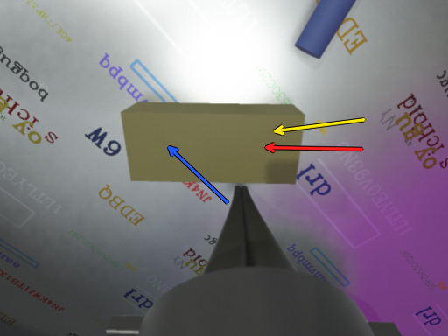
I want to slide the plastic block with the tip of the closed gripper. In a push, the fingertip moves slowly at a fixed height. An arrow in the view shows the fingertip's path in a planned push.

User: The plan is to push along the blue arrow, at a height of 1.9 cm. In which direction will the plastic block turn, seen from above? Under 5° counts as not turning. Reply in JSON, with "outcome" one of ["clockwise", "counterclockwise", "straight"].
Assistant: {"outcome": "clockwise"}
